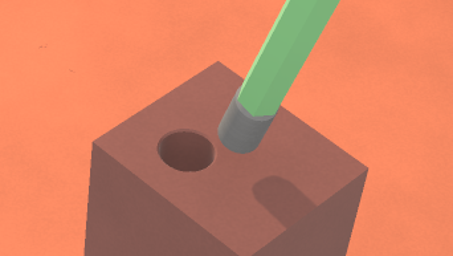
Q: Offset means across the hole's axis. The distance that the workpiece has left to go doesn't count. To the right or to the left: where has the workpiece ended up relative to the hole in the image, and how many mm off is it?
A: To the right, 10 mm
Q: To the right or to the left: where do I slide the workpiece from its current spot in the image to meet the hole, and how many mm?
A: To the left, 10 mm
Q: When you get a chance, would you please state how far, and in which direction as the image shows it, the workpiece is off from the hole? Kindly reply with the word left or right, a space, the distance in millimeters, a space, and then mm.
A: right 10 mm
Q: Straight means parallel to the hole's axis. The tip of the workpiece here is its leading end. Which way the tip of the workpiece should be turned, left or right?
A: It should be turned to the right.
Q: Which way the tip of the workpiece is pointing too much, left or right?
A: It points too much to the left.
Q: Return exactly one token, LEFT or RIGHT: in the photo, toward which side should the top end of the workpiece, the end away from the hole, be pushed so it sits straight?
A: LEFT
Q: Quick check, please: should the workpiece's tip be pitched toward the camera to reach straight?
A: Yes
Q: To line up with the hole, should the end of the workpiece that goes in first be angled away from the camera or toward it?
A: toward
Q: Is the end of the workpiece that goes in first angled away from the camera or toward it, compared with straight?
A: away
